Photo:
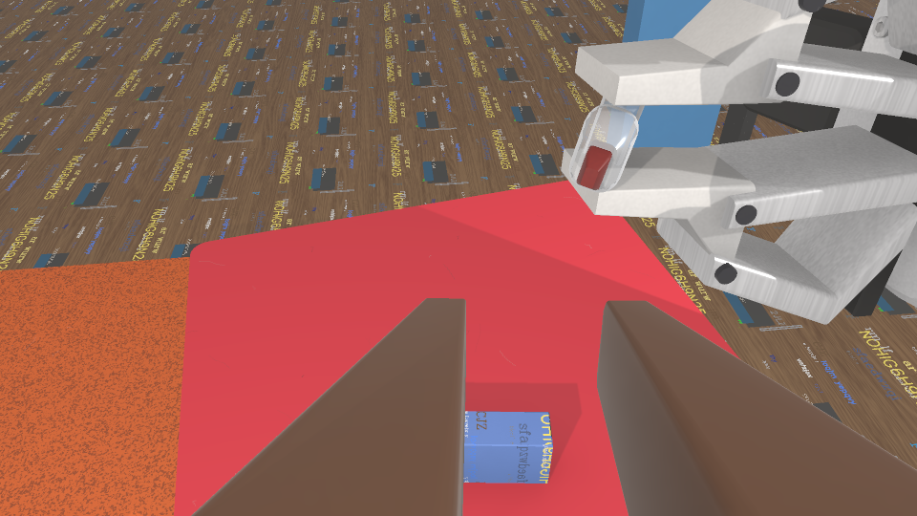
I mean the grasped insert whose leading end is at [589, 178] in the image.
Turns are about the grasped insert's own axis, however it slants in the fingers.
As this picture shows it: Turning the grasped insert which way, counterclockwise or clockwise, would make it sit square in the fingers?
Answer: counterclockwise
